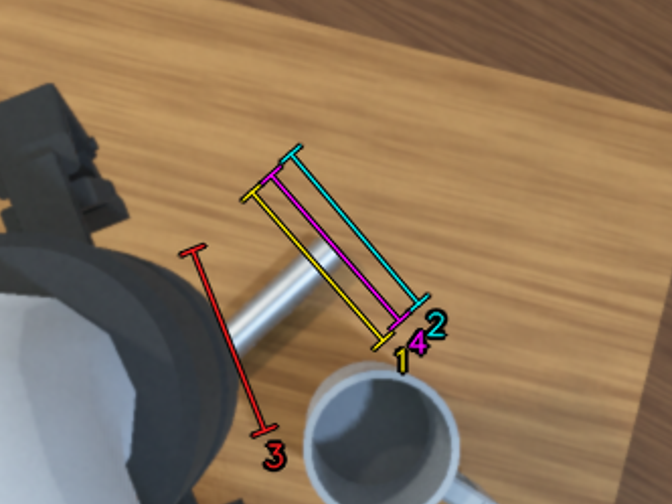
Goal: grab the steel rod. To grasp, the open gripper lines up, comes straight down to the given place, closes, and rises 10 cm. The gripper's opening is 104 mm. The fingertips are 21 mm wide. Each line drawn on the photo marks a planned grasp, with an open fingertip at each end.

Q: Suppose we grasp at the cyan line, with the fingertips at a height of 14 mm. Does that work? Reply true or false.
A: false
